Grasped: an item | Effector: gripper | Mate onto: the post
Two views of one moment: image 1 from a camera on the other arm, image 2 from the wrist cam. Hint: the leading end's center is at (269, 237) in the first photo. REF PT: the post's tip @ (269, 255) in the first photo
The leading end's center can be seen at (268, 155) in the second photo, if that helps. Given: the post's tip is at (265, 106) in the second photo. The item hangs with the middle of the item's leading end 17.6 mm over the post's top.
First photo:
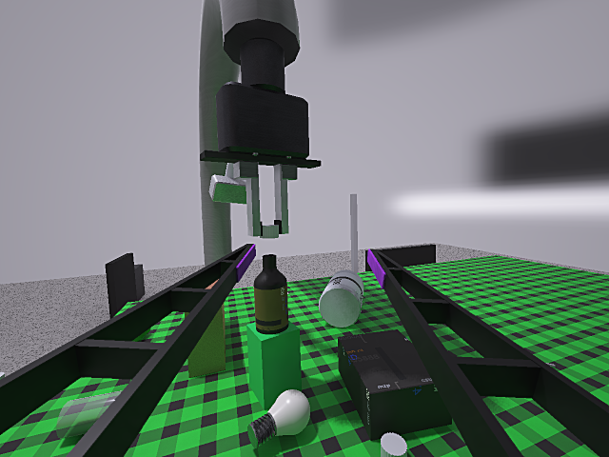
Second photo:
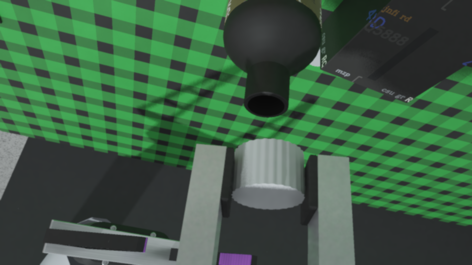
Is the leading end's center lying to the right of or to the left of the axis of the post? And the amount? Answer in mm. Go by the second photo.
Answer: 1.9 mm right
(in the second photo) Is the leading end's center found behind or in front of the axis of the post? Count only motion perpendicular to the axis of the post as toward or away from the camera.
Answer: In front
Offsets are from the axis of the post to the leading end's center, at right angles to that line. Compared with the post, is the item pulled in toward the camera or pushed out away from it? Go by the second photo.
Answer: Pulled in
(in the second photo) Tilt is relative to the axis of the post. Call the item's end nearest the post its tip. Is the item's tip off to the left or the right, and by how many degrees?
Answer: The left, 3°
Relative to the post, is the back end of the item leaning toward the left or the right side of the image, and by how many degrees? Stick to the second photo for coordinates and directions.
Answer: Toward the right side, 3 degrees
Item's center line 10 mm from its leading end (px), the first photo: (269, 227)
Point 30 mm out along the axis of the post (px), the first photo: (267, 225)
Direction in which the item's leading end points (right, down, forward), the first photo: [0.00, 1.00, 0.05]
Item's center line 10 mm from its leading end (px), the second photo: (268, 189)
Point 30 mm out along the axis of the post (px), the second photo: (258, 200)
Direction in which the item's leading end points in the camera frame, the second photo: [0.07, -0.87, 0.50]
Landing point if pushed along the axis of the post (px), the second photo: (272, 102)
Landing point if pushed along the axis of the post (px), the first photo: (269, 255)
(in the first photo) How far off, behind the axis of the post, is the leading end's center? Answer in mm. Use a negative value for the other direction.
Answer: 3.0
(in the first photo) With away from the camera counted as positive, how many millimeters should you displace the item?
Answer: -3.0 mm
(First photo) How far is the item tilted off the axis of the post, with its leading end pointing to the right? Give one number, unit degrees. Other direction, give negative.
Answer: -2
